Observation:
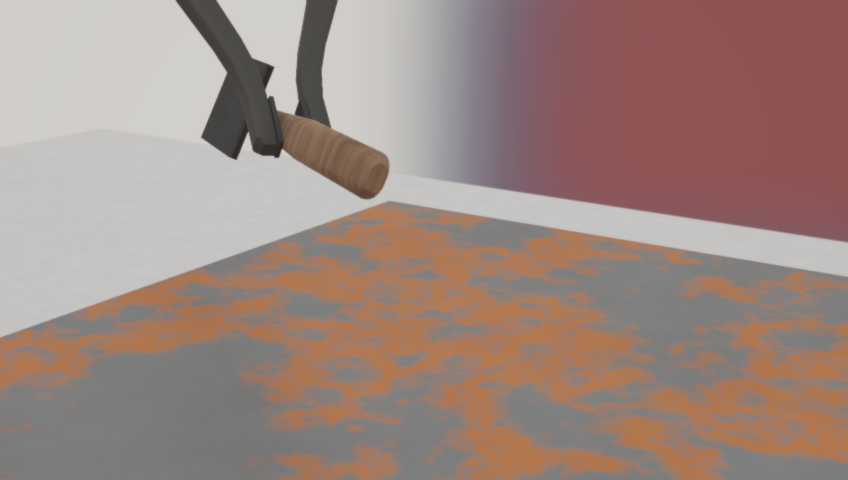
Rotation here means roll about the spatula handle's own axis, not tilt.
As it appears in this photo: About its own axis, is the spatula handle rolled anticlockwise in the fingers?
no
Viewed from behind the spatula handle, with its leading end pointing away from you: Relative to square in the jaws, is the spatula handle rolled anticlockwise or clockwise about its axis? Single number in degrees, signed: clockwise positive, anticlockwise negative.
-19.9
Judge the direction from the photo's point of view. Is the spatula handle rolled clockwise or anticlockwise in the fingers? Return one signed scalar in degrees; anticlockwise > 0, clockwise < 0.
-19.9
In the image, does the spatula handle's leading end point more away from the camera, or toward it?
toward
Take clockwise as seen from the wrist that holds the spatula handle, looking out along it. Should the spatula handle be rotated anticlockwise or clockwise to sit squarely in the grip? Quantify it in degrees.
19.9° clockwise
